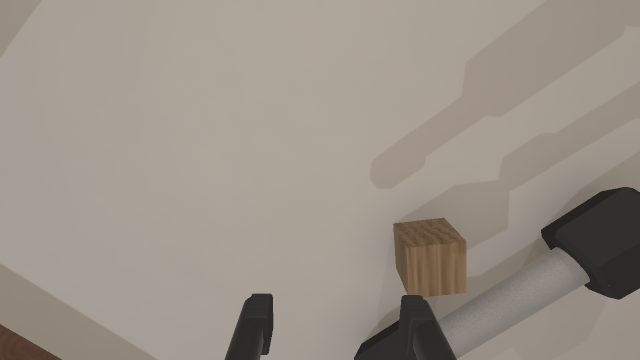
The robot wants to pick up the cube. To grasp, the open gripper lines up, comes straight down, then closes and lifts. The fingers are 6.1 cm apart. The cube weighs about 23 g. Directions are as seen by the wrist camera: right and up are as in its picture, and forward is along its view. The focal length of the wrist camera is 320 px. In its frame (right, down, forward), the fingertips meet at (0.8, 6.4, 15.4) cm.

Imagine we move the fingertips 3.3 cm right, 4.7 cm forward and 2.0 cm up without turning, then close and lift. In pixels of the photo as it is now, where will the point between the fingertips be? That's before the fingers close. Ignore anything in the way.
(384, 249)

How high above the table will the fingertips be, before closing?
1.3 cm

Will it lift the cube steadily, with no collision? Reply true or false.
false

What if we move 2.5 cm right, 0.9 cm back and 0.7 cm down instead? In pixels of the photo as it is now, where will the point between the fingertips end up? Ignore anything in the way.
(392, 335)
